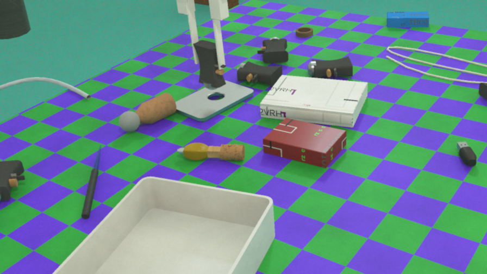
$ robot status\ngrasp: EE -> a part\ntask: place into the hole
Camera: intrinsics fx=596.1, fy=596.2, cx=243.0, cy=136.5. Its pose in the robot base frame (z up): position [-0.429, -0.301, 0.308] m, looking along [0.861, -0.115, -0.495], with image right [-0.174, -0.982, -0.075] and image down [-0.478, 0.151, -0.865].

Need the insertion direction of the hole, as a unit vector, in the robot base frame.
[0.00, 0.00, -1.00]
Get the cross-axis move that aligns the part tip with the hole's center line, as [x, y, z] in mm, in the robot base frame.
[13.5, -3.6, 0.0]
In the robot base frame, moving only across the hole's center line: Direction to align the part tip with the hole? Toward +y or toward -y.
-y
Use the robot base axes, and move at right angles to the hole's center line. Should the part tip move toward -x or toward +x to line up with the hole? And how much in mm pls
Unclear from this view: somewhere between 5.0 mm +x and 17.0 mm +x. I'd look again from closer, or from another side.
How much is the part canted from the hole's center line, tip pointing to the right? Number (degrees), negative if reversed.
1
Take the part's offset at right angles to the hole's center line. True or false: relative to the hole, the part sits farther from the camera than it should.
False
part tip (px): (212, 87)
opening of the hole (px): (215, 96)
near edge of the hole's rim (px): (216, 99)
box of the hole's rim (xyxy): [207, 92, 224, 99]
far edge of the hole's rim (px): (215, 92)
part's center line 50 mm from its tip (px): (207, 46)
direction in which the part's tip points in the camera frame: [0.10, 0.87, 0.49]
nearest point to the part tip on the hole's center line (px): (214, 82)
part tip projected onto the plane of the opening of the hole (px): (214, 101)
